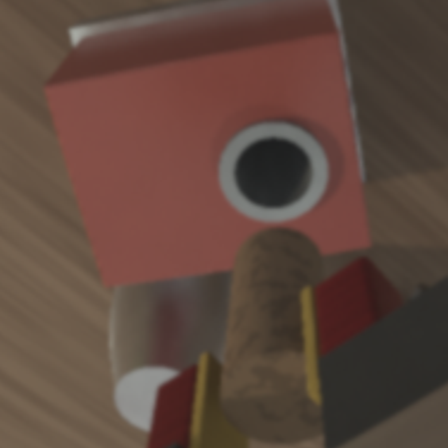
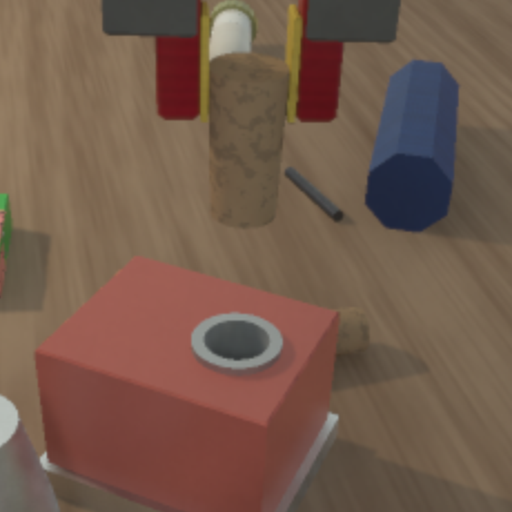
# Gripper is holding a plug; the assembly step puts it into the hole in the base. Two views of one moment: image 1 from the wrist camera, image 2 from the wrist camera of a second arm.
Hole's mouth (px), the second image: (236, 339)
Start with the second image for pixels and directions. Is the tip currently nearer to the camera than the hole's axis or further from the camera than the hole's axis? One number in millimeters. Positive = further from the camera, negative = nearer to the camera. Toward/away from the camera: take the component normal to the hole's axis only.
0
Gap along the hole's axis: 41 mm
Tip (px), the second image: (243, 212)
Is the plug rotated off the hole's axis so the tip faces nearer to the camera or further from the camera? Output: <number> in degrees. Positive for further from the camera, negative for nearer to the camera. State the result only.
0
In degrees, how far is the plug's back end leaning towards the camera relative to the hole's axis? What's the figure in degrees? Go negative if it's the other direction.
0
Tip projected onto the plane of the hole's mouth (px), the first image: (274, 173)
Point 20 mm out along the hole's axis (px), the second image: (239, 279)
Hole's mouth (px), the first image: (273, 173)
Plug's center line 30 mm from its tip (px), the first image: (282, 367)
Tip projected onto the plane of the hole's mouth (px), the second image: (238, 339)
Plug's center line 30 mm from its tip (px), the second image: (247, 99)
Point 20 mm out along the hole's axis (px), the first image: (274, 214)
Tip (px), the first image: (278, 265)
